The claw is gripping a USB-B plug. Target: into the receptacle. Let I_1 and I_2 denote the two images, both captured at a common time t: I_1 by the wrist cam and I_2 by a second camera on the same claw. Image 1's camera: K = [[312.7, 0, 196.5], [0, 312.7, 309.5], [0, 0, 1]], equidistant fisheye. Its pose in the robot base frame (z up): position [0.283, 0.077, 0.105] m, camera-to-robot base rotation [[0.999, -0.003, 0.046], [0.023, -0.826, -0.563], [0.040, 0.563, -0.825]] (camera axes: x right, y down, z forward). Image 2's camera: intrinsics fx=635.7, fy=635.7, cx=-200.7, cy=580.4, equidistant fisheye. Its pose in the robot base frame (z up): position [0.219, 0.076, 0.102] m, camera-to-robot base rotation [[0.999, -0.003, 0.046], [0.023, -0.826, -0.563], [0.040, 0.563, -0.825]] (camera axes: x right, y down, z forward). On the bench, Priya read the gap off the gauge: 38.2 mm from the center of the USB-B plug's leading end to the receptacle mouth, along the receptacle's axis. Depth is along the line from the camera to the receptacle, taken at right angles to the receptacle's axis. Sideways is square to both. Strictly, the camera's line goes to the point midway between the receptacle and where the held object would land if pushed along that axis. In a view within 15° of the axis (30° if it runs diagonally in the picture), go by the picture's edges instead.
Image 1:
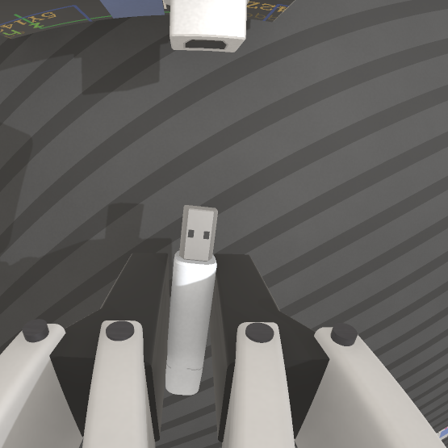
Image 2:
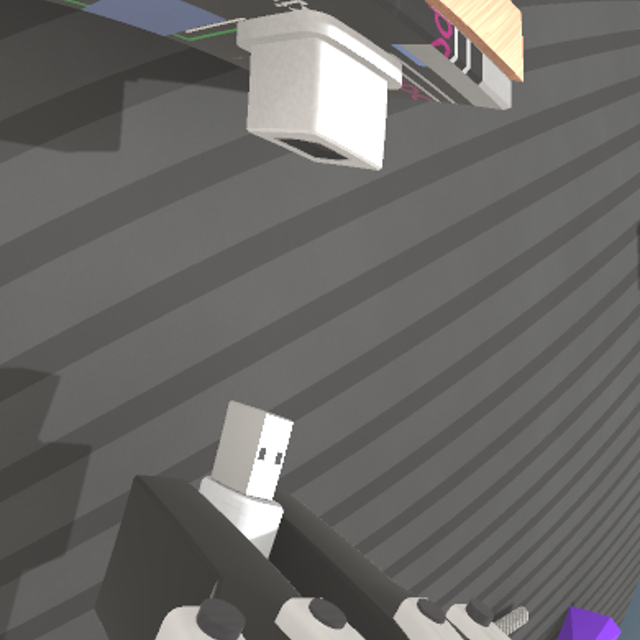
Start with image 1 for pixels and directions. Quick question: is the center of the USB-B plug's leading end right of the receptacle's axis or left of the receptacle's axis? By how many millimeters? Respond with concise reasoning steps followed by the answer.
Tip at (200, 207), receptacle at (205, 44)
Gap along the axis ≈ 38.2 mm
Pushed straight in, it lands at (205, 44)
Its miss has a component of 0.2 px left
Scale that way ≈ 4.81 px/mm
Offset = 0.2 / 4.81 = 0.0 mm
Final answer: 0.0 mm
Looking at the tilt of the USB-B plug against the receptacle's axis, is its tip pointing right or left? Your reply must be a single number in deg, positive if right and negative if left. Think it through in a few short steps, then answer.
Tip at (200, 207)
30 mm back along its center line: (188, 322)
If it were straight, that would be at (197, 313)
The difference has a component of 8.8 px left
At about 3.68 px/mm, that's 8.8 / 3.68 = 2.4 mm
Its rear end leans asin(2.4 / 30) = 5° that way, so its tip points right
Final answer: 5
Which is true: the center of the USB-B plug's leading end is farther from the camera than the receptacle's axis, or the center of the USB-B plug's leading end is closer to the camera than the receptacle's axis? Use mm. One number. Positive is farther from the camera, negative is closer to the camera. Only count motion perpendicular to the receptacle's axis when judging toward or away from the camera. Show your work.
Image 1: tip at (200, 207), receptacle at (205, 44)
Image 2: tip at (264, 411), receptacle at (314, 149)
Let g be the gap along the axis, d the offset away from image 1's camera, and s the offset to the right in image 1
s ≈ -0.1 mm
In image 1 it looks 37.0 mm out along the axis: 0.97 g + 0.25 d = 37.0
In image 2 it looks -0.1 mm across the axis (right is positive): -0.66 d + 0.75 s = -0.1
Solving: g = 38.1 mm, d = 0.0 mm
Final answer: 0.0
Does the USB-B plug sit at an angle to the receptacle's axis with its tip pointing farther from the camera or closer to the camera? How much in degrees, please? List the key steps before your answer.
If it were straight, the USB-B plug would be seen about 106° from end-on
It's seen about 96° from end-on
Its rear end leans 106 - 96 = 10° closer to the camera, so its tip points farther from the camera
Final answer: Farther, 10°
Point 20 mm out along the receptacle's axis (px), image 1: (203, 130)
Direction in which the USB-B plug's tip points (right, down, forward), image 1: [0.11, -0.90, -0.42]
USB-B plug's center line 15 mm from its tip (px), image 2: (237, 510)
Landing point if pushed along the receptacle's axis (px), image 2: (313, 149)
